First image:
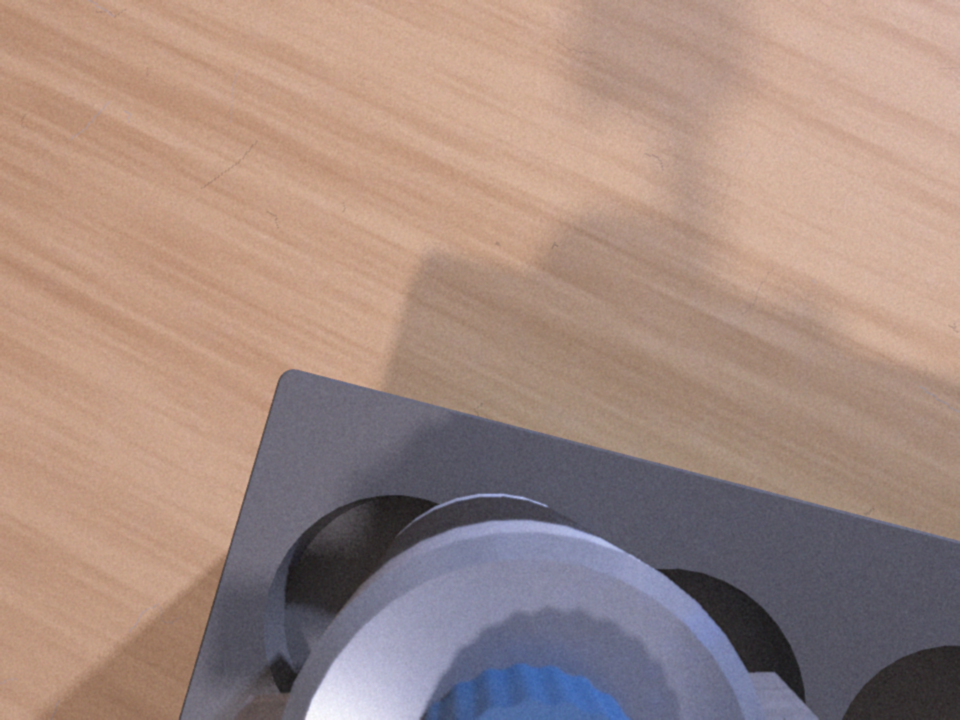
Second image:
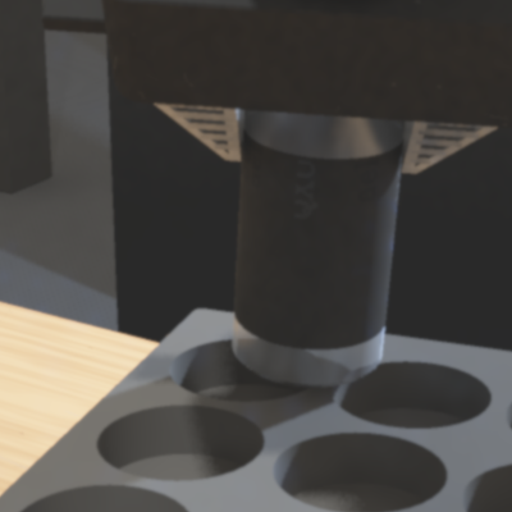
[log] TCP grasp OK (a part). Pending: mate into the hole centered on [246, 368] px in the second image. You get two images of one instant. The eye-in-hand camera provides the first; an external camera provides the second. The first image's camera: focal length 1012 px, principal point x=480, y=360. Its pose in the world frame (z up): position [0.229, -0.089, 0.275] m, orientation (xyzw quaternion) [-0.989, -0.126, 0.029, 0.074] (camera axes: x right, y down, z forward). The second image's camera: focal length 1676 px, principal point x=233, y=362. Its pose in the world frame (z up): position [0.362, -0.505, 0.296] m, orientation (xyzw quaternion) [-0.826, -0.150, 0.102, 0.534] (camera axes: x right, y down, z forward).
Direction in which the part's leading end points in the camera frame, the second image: [-0.05, 0.88, 0.47]

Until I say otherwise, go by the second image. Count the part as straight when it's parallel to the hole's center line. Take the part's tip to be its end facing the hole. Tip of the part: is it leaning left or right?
Left.
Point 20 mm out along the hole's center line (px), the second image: x=245, y=301
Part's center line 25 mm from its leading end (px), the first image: x=497, y=653

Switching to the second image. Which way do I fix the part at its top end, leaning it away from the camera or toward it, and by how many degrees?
Away from the camera, 4°
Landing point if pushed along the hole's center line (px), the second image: x=306, y=369
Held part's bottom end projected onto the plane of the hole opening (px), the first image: x=492, y=619
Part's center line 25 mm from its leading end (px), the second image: x=312, y=272
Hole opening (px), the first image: x=391, y=624
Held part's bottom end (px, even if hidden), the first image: x=491, y=622
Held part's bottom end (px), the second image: x=306, y=354
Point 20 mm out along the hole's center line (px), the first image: x=374, y=639
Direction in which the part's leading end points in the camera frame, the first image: [-0.02, 0.09, 1.00]

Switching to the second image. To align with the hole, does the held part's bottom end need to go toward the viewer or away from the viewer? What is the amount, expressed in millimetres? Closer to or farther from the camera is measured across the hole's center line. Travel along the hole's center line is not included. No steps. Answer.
0.5 mm away

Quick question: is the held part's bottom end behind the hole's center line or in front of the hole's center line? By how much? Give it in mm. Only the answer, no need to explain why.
0.5 mm in front
